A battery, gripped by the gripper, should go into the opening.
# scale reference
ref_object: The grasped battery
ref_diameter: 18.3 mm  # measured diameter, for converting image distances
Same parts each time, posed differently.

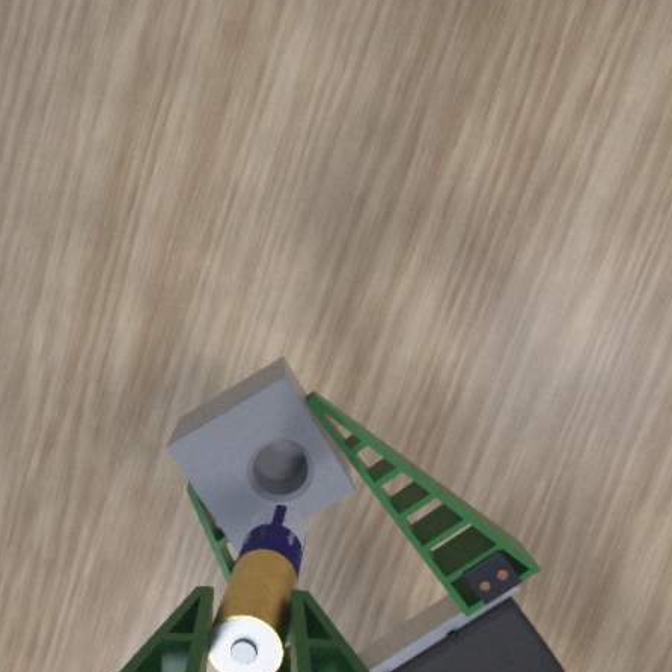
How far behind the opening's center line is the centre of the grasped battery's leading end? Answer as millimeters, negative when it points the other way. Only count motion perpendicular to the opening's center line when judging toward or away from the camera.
9.3

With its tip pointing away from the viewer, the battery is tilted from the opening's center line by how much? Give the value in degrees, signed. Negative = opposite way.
-1

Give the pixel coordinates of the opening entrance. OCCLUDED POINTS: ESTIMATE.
x=280, y=471

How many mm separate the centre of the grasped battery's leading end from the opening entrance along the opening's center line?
30.7 mm

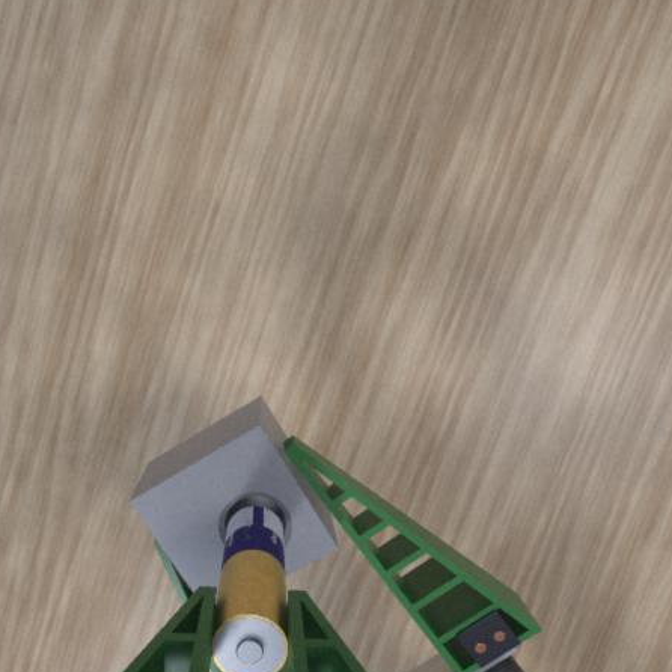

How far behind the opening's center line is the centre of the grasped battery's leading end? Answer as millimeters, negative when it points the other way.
0.0

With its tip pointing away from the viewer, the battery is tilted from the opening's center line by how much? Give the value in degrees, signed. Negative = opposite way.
0

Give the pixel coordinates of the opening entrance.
x=255, y=526

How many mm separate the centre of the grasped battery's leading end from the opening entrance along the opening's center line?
4.0 mm

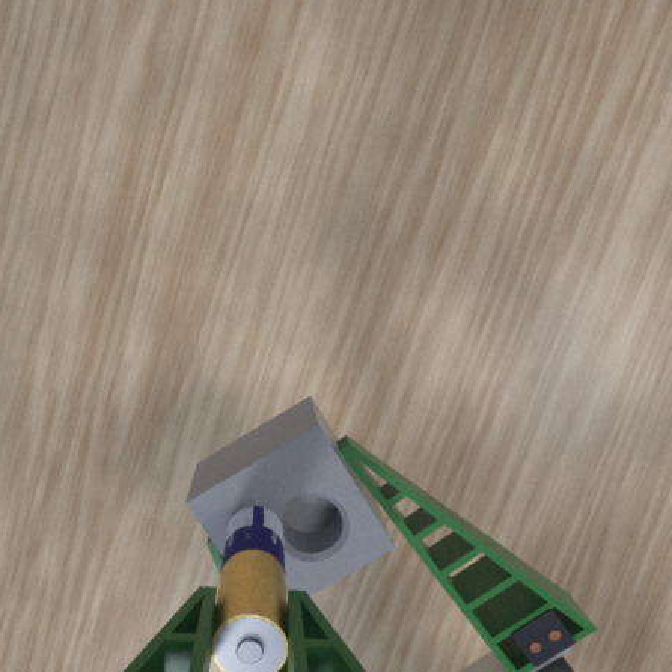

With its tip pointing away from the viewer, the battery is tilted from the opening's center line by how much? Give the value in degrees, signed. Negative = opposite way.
0

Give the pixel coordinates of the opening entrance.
x=312, y=527

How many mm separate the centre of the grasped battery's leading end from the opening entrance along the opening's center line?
2.7 mm

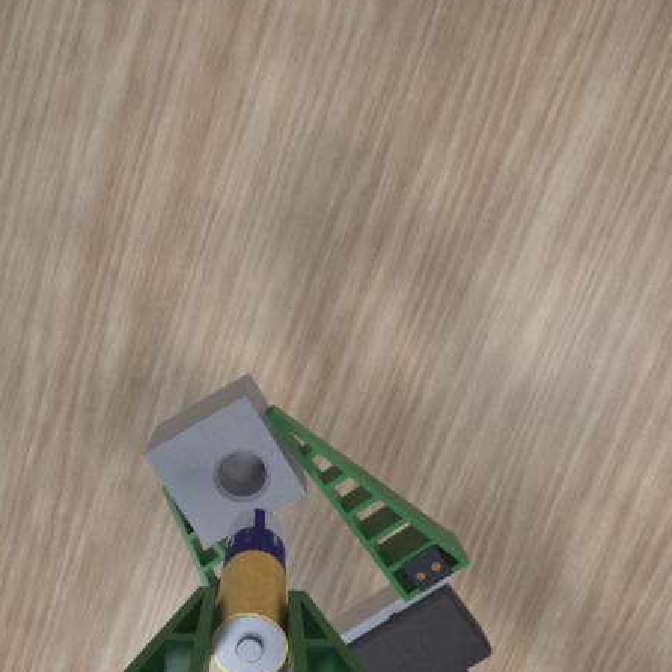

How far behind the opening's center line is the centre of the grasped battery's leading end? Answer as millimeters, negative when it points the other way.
-6.9

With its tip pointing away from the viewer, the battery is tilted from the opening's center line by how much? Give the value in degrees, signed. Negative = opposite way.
3

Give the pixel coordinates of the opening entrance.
x=241, y=475

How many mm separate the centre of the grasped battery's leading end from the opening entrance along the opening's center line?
66.6 mm

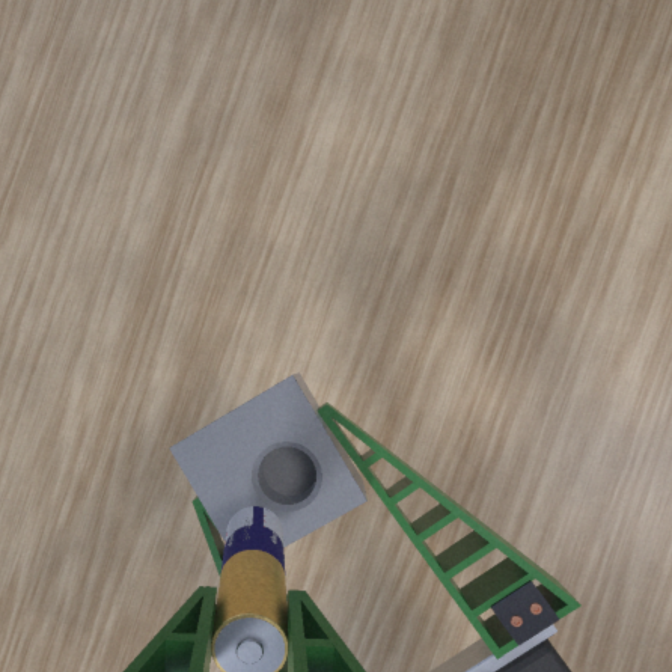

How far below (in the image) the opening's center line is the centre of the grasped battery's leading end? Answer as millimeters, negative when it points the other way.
15.5

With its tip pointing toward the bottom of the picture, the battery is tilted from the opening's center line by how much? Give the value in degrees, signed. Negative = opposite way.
-10

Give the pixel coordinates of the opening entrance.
x=286, y=476

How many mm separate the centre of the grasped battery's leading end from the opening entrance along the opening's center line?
Hard to tell when looking along the axis: roughly 0 to 19 mm. A look from the side would help.
